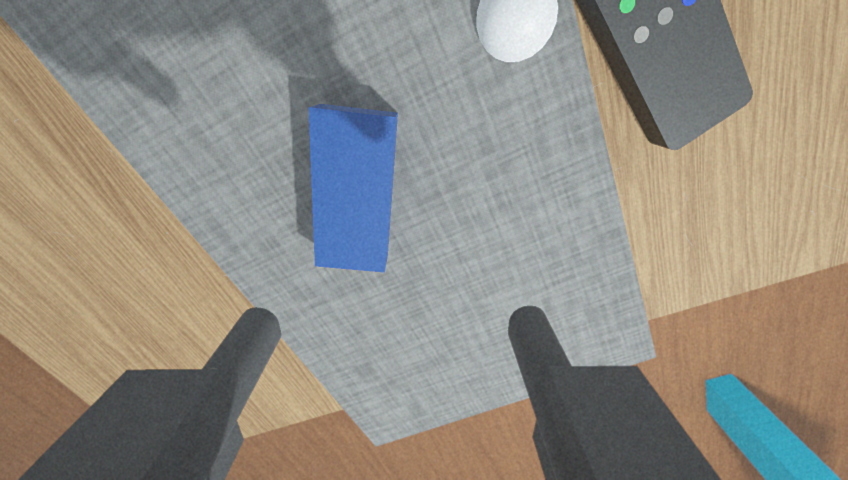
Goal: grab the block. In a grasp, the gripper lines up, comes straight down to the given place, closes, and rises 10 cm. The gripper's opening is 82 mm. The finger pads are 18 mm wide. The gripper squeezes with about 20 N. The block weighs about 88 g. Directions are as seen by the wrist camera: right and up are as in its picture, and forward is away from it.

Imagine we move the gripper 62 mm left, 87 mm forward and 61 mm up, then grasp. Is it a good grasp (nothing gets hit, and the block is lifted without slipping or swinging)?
No
